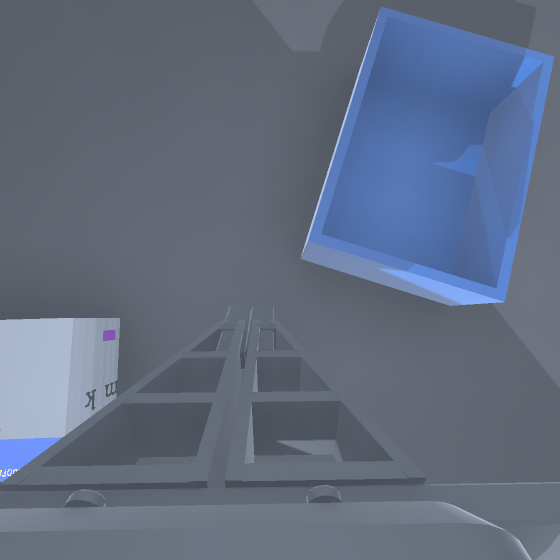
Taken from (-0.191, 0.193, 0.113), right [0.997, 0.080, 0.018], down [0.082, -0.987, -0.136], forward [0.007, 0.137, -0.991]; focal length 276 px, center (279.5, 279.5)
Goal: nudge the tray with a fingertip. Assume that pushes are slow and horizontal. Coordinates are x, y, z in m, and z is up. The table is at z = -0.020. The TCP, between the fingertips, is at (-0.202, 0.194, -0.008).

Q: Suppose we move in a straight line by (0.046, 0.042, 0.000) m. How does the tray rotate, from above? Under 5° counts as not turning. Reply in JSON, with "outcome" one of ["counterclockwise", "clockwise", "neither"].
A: {"outcome": "neither"}
